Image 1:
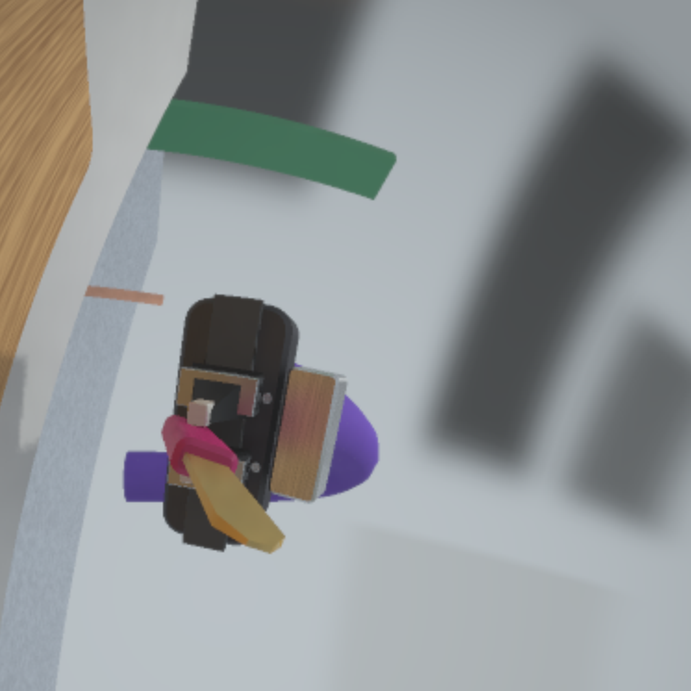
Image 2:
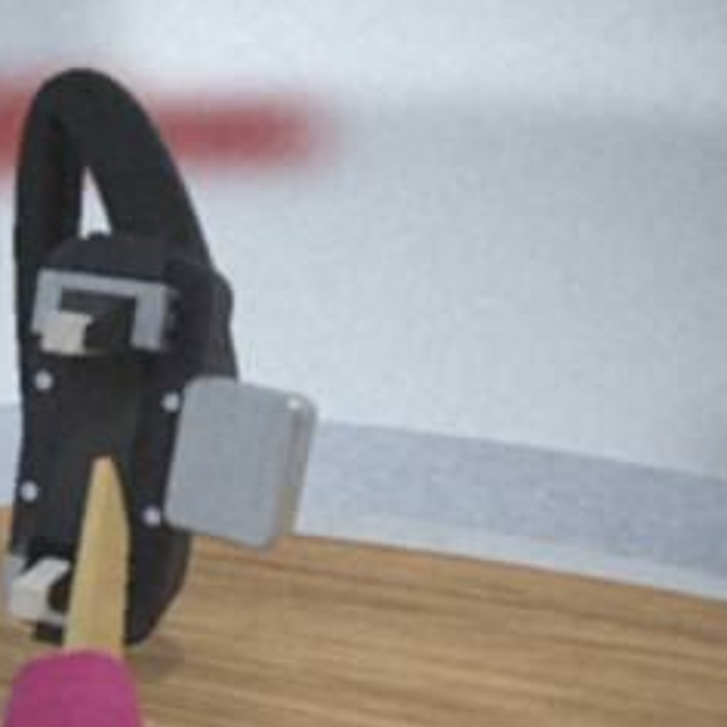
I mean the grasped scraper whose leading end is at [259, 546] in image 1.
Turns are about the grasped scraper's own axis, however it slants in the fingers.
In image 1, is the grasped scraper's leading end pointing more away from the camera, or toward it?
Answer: toward
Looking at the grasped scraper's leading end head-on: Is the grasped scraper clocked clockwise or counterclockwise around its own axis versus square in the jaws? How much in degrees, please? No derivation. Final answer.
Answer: 14° clockwise
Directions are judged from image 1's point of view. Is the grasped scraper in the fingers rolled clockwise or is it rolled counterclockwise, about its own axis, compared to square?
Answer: clockwise
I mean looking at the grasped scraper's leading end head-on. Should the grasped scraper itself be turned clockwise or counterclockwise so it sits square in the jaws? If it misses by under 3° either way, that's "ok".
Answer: counterclockwise
